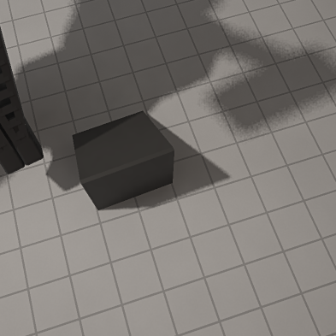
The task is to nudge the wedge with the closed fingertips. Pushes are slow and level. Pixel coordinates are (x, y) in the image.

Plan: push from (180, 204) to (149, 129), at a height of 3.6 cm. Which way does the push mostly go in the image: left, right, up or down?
up

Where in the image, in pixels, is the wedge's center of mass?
(122, 159)

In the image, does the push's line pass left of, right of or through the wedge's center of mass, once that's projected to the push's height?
Right of it

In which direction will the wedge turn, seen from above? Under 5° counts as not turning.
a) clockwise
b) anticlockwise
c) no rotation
b
